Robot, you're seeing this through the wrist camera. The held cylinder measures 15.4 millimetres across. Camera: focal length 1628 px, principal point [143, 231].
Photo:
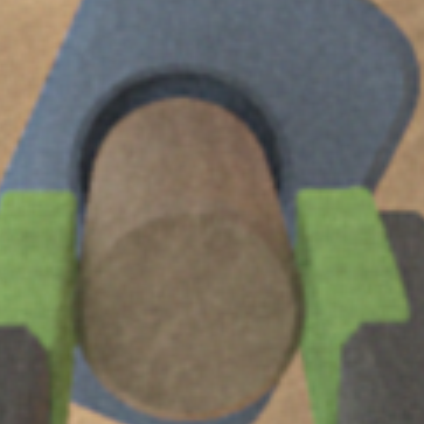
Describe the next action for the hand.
It's lined up and straight, so push it straight in.
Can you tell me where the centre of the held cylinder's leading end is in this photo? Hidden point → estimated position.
[180, 183]
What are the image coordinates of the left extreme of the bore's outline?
[78, 174]
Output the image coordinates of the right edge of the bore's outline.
[282, 174]
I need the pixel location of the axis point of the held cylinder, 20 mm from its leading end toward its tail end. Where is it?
[184, 243]
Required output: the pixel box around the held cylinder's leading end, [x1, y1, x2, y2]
[102, 106, 258, 258]
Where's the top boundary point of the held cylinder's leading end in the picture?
[180, 106]
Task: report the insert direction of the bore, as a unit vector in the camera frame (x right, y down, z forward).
[0.01, -0.26, 0.97]
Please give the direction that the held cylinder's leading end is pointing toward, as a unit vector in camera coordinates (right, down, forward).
[0.01, -0.25, 0.97]
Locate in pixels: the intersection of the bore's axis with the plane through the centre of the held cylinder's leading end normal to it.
[180, 175]
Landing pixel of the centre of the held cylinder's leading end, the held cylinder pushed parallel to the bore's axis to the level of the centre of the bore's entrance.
[180, 182]
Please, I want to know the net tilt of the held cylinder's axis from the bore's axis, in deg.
0
